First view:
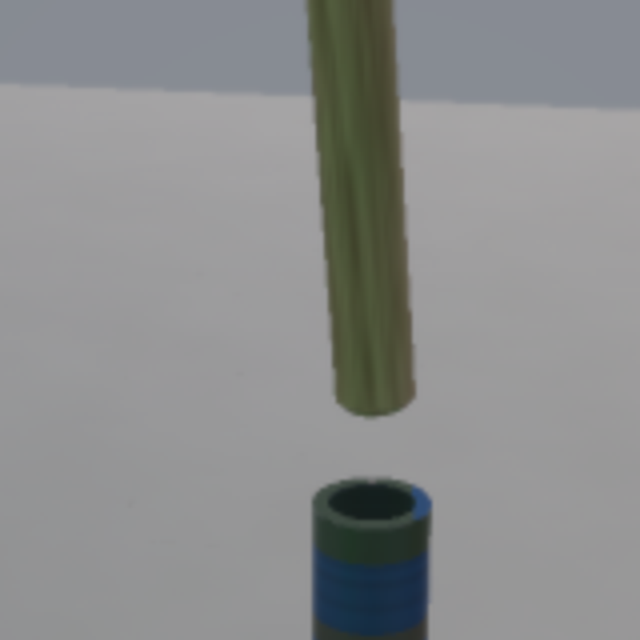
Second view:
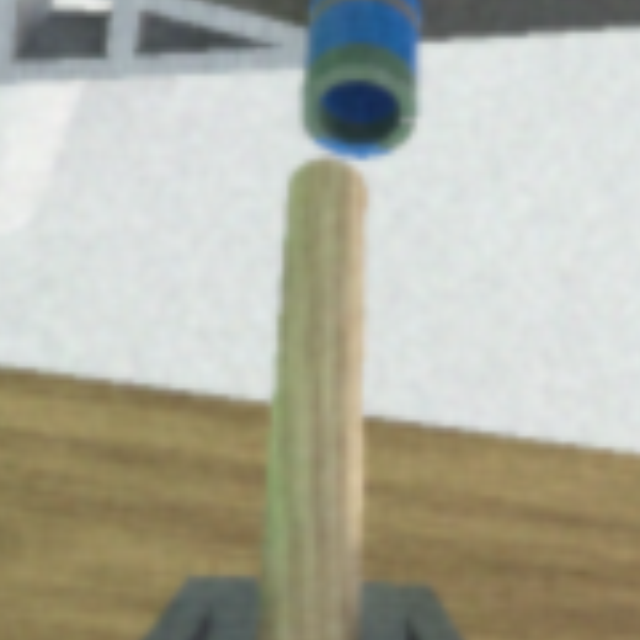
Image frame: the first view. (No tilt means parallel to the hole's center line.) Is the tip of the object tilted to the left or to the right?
The tip is tilted to the right.
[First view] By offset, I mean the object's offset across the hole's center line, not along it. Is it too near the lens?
Yes
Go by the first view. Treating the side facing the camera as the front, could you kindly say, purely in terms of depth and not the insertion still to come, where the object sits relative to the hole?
In front of it
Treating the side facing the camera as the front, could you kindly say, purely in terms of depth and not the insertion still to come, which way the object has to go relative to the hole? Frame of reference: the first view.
Toward the back
